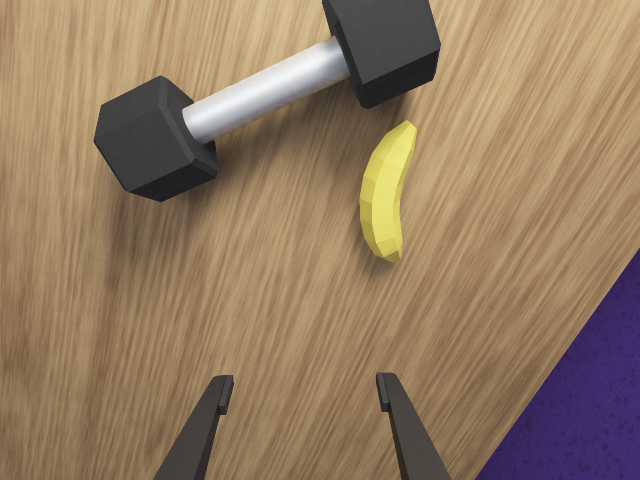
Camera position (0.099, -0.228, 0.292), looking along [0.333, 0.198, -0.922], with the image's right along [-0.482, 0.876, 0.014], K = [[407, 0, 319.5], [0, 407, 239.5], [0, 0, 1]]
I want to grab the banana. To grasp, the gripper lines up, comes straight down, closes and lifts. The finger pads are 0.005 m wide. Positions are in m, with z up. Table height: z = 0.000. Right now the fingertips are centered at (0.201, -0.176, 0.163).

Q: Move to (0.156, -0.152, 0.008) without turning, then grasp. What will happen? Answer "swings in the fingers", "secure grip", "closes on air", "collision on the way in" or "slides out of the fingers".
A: secure grip
